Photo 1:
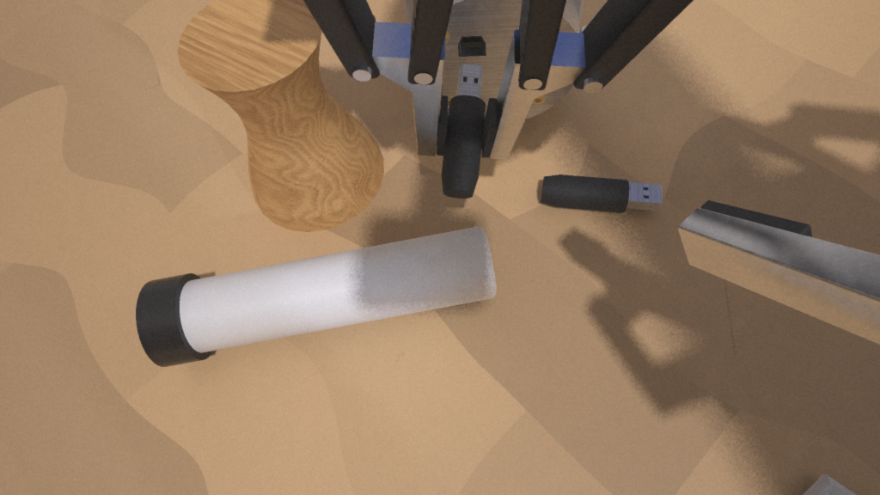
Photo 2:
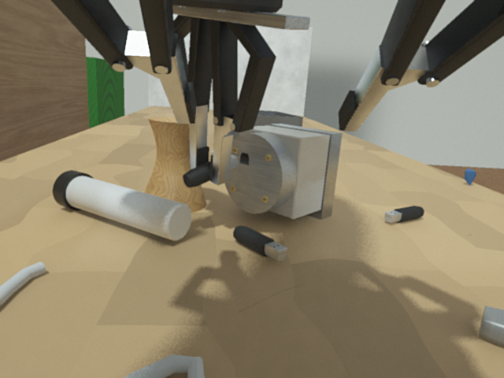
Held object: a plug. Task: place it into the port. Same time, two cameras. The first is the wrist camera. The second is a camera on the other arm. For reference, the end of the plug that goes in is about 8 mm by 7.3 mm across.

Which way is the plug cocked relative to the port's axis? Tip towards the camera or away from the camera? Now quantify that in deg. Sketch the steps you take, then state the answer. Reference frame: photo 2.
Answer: Tip at (234, 159)
30 mm back along its center line: (202, 174)
If it were straight, that would be at (204, 164)
The difference has a component of 4.6 px away from the camera
At about 0.93 px/mm, that's 4.6 / 0.93 = 4.9 mm
Its rear end leans asin(4.9 / 30) = 9° that way, so its tip points towards the camera
Answer: 9 deg towards
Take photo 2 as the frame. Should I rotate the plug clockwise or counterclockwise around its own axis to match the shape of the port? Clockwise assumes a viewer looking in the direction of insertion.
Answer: Counterclockwise
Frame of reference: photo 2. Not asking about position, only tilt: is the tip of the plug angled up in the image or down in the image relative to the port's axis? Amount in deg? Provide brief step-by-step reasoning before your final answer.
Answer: Tip at (234, 159)
30 mm back along its center line: (202, 174)
If it were straight, that would be at (204, 164)
The difference has a component of 10.0 px down in the image
At about 1.45 px/mm, that's 10.0 / 1.45 = 6.9 mm
Its rear end leans asin(6.9 / 30) = 13° that way, so its tip points up in the image
Answer: 13 deg up
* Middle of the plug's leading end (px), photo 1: (471, 69)
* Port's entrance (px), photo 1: (472, 46)
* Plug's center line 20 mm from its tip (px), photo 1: (465, 126)
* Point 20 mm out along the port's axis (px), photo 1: (471, 91)
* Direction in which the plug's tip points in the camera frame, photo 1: [0.11, -0.98, 0.19]
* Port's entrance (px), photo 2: (244, 158)
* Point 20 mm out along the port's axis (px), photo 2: (225, 161)
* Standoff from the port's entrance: 10.3 mm
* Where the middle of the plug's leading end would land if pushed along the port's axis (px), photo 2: (244, 158)
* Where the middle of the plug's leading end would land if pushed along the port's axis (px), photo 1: (471, 46)
